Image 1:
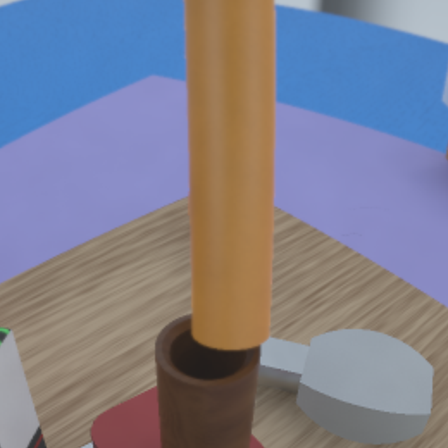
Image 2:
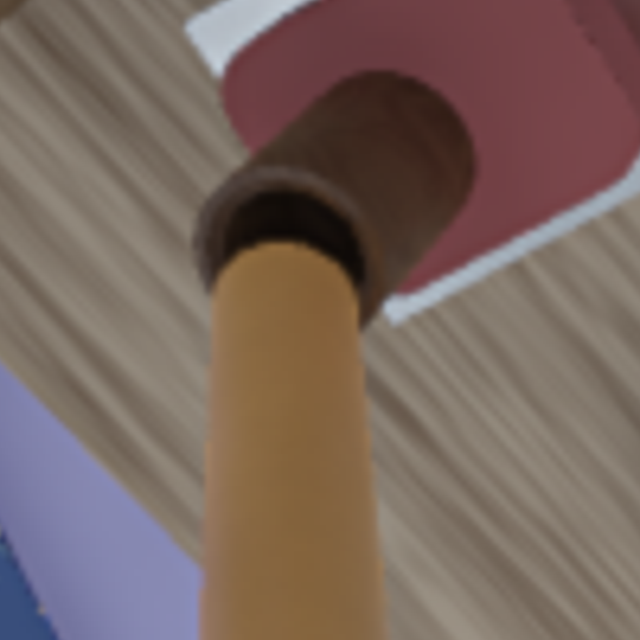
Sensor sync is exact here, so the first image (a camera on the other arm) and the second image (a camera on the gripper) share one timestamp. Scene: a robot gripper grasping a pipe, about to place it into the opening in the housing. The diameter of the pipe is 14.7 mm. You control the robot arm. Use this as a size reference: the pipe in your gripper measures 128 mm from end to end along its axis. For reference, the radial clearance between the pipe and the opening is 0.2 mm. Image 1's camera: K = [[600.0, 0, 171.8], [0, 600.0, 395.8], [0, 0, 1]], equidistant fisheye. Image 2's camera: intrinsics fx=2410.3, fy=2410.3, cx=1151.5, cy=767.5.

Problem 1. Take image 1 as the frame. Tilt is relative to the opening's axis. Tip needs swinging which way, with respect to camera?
Away from the camera.

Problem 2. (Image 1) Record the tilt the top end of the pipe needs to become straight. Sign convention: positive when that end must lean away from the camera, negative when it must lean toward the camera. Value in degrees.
-18°

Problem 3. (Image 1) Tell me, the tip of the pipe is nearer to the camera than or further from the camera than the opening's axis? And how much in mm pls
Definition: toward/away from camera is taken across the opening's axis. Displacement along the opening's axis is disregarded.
0.6 mm further

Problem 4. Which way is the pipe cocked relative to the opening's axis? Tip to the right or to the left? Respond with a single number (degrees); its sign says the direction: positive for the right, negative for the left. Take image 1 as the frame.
2

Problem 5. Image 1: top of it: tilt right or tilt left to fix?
right
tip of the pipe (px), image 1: (230, 332)
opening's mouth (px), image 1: (208, 346)
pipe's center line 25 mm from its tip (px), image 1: (231, 202)
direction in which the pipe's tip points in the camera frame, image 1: [0.03, 0.86, 0.51]
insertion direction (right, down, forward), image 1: [0.02, 0.66, 0.75]
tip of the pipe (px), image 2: (285, 309)
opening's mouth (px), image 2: (290, 260)
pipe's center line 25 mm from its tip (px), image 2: (288, 397)
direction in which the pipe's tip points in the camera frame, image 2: [-0.30, -0.50, 0.81]
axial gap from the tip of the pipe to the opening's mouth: 3.4 mm
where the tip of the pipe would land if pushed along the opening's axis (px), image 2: (295, 299)
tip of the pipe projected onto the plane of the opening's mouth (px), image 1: (230, 345)
